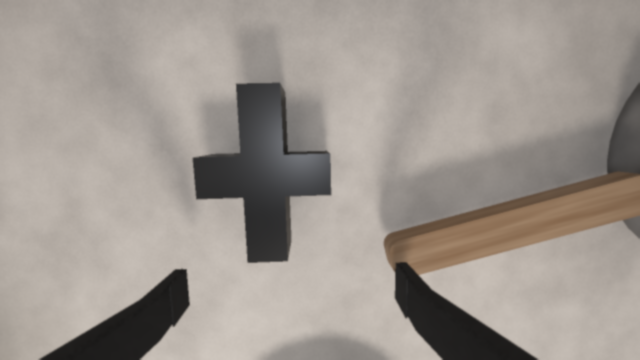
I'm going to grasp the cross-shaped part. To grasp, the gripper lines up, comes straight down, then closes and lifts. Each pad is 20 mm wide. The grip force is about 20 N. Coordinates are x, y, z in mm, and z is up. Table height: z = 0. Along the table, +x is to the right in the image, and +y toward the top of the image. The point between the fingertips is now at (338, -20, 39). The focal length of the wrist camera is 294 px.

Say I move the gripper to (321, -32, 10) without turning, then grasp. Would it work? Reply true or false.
false

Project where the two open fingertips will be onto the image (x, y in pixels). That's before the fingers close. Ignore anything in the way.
(180, 281) and (353, 276)

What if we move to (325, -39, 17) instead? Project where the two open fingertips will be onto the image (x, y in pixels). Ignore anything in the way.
(183, 297) and (360, 291)

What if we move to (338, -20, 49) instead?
(180, 297) and (400, 290)

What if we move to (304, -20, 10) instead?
(151, 263) and (326, 258)
